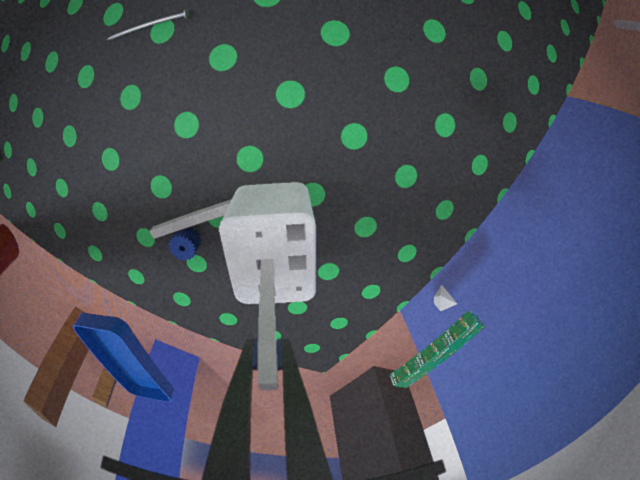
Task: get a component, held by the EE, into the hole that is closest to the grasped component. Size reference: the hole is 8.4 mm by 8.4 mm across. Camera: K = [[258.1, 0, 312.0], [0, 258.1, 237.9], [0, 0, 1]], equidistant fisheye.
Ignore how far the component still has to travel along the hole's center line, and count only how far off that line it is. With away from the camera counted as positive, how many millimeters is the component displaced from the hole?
-1 mm
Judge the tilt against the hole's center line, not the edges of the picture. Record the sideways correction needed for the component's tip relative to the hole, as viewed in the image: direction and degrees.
Right, 2°
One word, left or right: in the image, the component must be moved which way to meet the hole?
left
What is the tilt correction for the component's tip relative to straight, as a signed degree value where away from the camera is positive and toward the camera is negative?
+3°
